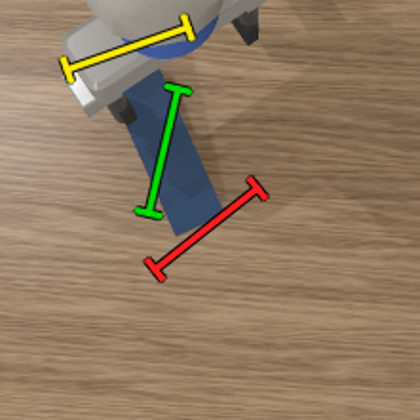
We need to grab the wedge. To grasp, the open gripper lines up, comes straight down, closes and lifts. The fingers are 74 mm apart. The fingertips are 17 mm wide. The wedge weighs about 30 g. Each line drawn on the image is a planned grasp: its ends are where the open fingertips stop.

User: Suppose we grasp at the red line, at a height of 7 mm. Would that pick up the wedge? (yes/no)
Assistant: no
